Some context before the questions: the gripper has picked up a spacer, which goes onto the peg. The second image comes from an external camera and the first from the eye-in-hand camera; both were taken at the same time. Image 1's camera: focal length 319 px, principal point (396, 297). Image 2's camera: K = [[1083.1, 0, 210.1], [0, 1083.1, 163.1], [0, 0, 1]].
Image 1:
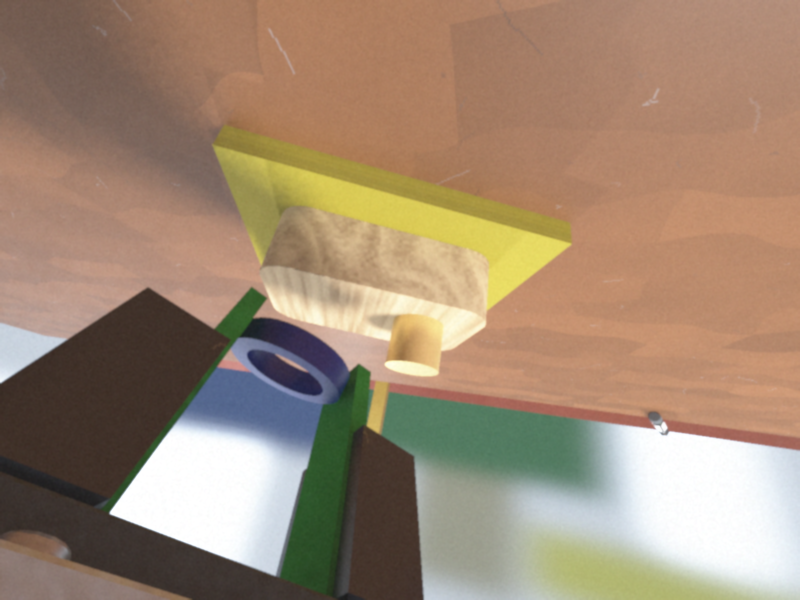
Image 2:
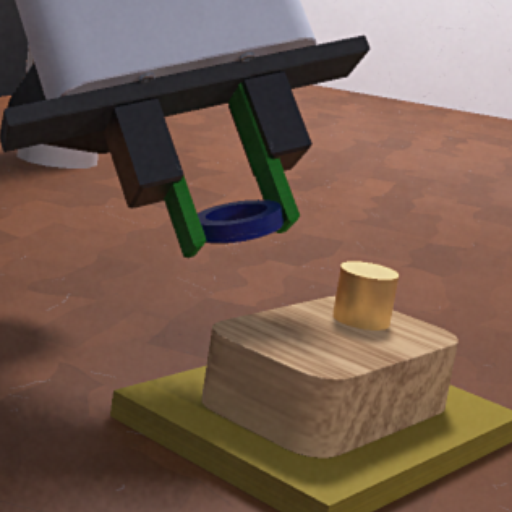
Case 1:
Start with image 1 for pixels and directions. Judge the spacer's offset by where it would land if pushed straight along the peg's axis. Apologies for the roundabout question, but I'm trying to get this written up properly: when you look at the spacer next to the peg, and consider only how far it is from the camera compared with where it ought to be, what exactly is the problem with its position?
It's too close to the camera
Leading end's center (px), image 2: (239, 230)
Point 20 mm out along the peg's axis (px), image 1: (402, 430)
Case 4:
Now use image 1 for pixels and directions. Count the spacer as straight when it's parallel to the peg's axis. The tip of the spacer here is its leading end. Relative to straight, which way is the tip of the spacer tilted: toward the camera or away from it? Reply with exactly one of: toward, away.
away
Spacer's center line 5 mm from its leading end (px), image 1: (287, 370)
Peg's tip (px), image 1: (411, 368)
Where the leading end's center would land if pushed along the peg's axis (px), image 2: (235, 256)
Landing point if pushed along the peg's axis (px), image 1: (308, 320)
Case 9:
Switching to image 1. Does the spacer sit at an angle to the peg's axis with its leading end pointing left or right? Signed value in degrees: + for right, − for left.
12
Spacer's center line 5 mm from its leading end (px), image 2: (236, 214)
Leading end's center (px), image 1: (298, 353)
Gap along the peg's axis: 8.6 mm
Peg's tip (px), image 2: (369, 270)
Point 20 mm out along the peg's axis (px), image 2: (380, 209)
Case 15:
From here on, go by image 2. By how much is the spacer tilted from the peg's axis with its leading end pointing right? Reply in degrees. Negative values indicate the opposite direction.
17
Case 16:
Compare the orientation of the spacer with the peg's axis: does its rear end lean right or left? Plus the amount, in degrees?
17° left
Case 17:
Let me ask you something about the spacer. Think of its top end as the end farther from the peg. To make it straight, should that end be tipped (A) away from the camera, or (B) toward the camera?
A
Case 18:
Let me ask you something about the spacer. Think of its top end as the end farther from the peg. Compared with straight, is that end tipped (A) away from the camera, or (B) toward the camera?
B
